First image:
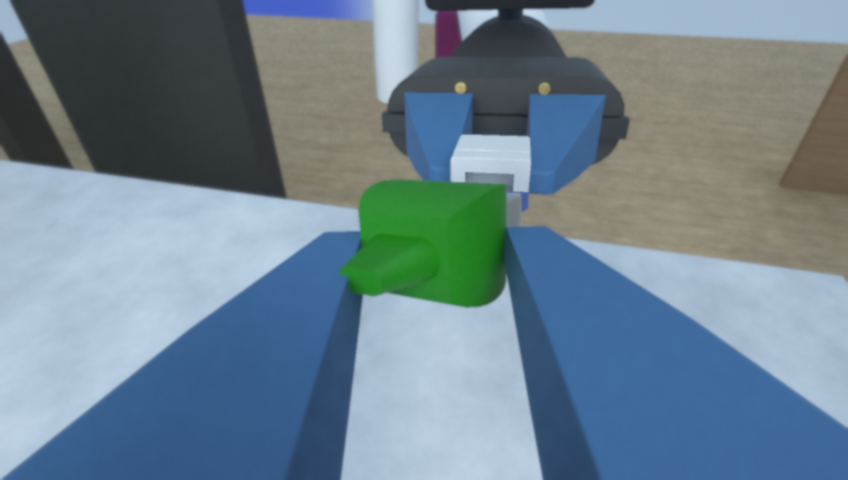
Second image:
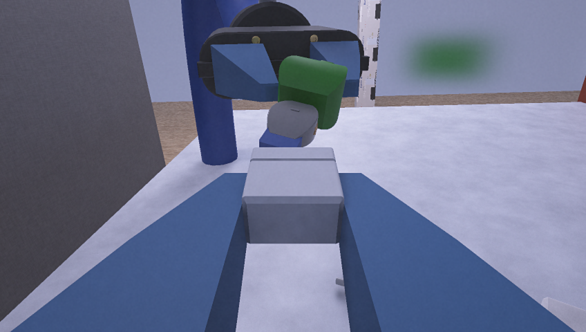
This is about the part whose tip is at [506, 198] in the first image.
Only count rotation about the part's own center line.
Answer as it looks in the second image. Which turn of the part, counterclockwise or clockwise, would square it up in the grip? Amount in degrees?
Counterclockwise, 1.3 degrees
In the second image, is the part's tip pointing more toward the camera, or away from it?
Toward
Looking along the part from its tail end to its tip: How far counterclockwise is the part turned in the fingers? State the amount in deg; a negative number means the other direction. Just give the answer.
1.3
